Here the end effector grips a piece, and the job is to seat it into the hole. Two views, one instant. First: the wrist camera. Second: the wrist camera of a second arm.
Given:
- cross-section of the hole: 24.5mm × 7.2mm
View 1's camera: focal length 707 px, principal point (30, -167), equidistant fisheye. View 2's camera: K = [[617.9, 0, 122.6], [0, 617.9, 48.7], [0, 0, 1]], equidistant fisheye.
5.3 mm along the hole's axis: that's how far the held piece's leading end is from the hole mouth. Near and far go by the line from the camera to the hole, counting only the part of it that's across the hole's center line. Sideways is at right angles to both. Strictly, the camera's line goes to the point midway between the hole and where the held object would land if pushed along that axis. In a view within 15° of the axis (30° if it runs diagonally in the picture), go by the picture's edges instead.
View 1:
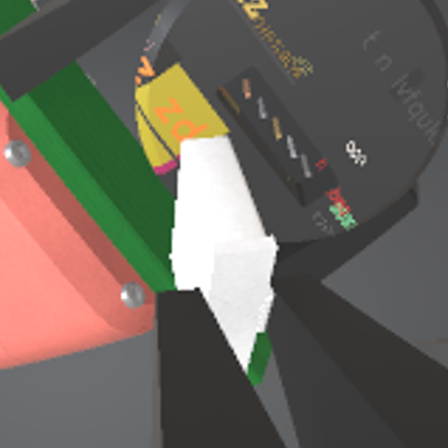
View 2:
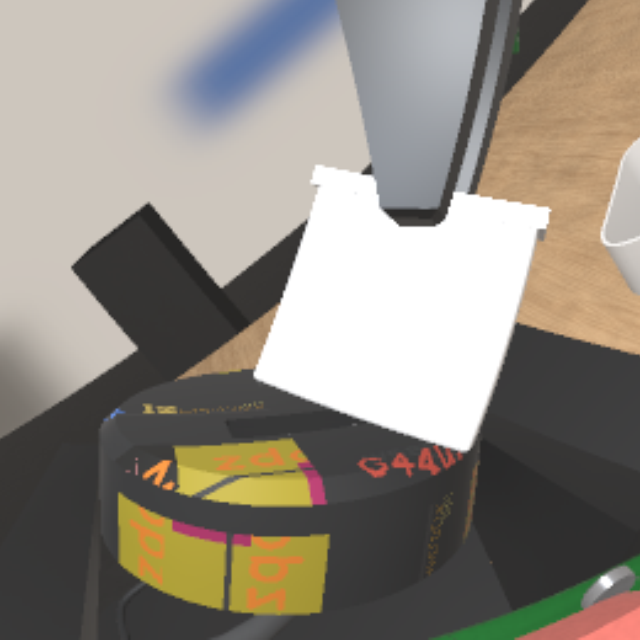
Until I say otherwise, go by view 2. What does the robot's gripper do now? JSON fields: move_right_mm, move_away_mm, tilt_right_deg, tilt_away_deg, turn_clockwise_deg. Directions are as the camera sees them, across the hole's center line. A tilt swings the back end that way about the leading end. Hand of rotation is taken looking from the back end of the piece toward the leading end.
{"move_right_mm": -4.1, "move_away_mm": 13.5, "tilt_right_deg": -19, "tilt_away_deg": -9, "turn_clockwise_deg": -38}
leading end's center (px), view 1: (198, 201)
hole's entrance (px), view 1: (279, 139)
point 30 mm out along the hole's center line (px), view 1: (297, 231)
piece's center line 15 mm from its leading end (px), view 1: (218, 272)
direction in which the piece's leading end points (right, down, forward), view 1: [0.02, -0.20, 0.98]
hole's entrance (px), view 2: (325, 419)
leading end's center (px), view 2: (362, 414)
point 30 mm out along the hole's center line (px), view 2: (325, 183)
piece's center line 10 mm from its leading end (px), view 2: (395, 323)
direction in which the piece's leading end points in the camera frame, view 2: [-0.35, 0.90, -0.26]
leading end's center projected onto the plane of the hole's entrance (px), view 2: (359, 459)
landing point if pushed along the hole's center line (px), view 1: (200, 186)
